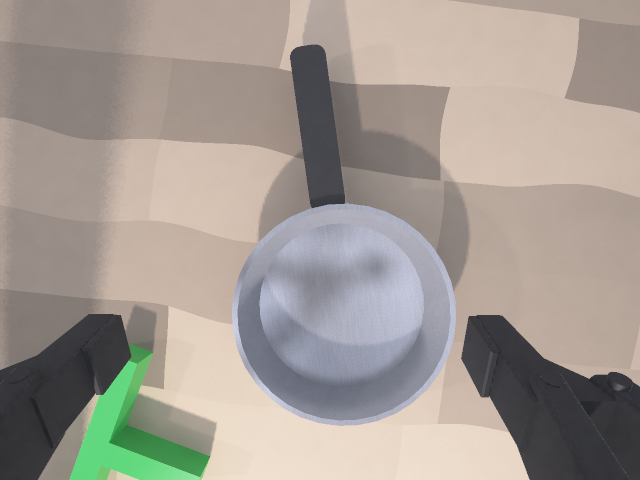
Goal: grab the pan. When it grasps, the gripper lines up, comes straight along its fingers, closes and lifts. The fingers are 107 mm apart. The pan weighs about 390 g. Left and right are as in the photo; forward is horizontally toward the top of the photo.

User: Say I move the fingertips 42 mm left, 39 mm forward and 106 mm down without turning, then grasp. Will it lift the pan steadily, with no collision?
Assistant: No
